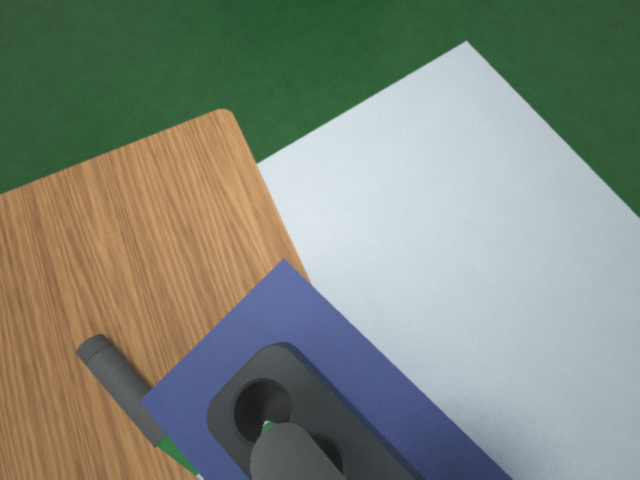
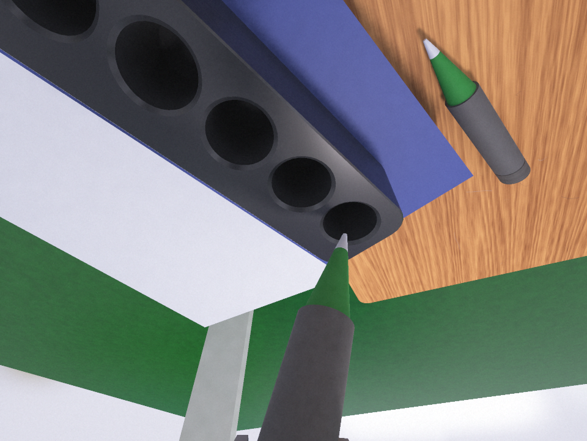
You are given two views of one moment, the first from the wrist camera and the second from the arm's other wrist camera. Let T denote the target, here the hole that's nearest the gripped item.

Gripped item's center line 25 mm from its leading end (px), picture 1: [275, 442]
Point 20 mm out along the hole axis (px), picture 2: [356, 260]
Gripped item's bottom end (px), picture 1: [266, 423]
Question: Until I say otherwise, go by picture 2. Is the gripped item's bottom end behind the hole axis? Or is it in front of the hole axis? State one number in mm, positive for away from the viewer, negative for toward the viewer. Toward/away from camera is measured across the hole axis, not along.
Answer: -2.9
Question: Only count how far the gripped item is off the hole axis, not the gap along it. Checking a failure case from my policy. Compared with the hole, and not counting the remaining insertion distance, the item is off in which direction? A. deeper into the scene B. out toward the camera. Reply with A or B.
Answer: B
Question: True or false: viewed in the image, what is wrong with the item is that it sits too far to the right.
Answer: False
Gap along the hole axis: 8.2 mm
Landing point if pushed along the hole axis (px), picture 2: [342, 221]
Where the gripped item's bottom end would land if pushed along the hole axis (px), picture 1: [269, 418]
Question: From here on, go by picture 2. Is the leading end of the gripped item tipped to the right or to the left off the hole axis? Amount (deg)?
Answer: 15 deg right
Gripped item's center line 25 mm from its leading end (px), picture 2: [333, 283]
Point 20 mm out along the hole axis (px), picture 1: [252, 425]
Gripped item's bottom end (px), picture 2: [344, 234]
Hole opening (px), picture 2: [350, 225]
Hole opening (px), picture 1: [261, 412]
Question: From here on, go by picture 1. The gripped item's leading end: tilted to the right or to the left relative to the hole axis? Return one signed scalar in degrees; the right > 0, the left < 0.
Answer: -16
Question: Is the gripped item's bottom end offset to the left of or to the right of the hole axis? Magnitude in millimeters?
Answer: 3.5 mm right
